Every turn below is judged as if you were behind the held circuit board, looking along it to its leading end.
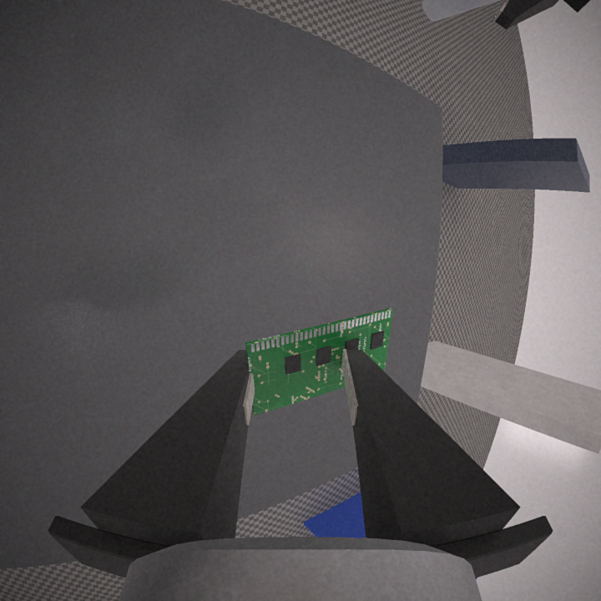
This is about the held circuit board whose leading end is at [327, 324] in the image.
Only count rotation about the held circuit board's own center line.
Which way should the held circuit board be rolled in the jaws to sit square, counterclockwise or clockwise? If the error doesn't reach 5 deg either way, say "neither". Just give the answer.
counterclockwise
